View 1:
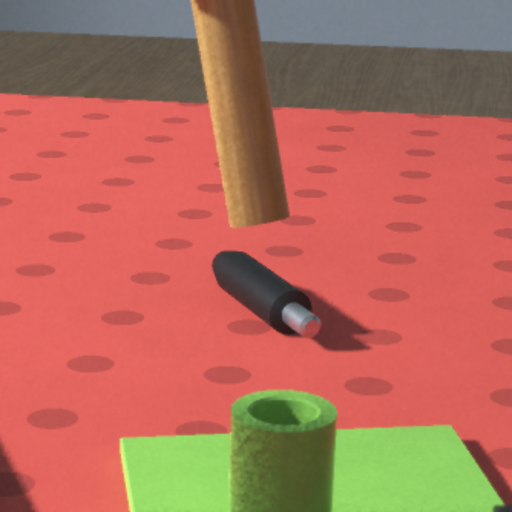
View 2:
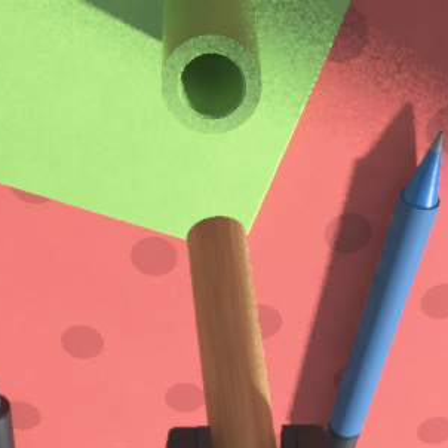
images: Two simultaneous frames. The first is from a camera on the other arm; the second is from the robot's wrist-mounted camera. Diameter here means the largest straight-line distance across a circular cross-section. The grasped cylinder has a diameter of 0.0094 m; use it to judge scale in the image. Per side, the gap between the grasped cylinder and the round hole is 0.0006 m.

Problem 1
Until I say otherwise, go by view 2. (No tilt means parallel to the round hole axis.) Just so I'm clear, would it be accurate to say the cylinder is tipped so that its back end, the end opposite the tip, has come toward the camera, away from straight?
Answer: No
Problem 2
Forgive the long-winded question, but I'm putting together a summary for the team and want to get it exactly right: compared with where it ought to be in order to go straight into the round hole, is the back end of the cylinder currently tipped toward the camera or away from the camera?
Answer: Away
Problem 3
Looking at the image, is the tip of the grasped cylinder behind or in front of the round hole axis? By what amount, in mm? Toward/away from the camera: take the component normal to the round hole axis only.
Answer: behind, 9 mm
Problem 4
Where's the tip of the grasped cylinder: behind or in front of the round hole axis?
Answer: behind
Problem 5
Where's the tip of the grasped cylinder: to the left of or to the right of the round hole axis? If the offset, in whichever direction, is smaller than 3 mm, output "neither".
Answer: neither
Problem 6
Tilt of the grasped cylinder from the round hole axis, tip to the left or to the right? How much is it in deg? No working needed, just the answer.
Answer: left, 5°
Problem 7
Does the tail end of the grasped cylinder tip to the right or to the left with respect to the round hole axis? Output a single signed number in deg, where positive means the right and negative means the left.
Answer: 5
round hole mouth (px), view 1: [283, 410]
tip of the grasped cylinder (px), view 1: [260, 221]
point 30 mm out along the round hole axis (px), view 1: [290, 226]
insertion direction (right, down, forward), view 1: [-0.01, 0.92, 0.40]
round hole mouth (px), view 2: [211, 86]
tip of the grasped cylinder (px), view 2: [216, 237]
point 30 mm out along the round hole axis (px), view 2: [214, 192]
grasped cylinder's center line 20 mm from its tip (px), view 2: [230, 345]
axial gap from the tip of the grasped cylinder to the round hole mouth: 28 mm
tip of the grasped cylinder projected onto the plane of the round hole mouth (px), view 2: [213, 136]
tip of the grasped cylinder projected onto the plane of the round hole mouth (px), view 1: [255, 391]
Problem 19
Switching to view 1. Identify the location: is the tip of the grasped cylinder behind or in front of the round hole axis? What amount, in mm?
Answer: behind, 8 mm
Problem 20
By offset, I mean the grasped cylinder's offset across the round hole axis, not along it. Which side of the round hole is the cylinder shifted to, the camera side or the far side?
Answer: The far side, 8 mm.
